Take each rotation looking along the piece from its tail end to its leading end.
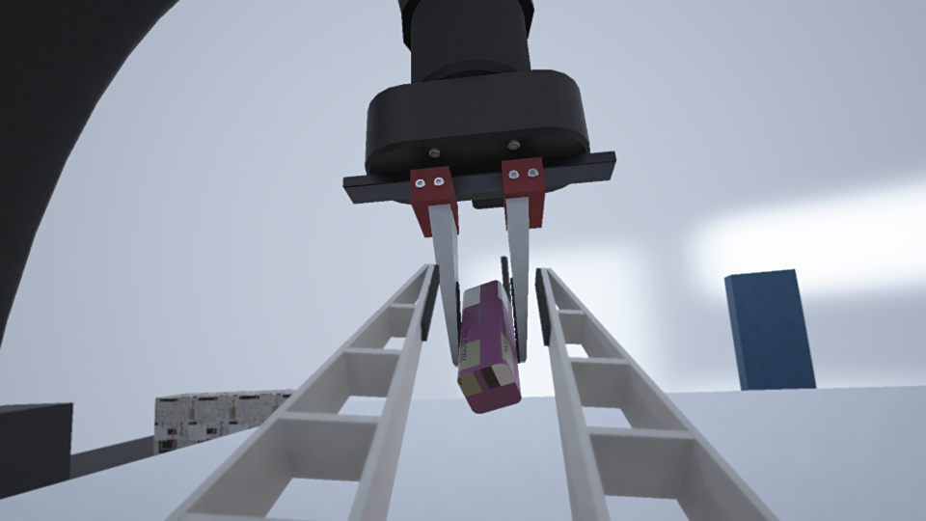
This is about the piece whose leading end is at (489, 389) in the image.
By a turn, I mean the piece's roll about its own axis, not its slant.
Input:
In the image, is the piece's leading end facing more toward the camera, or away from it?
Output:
Toward

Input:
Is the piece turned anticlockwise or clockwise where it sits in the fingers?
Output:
Clockwise
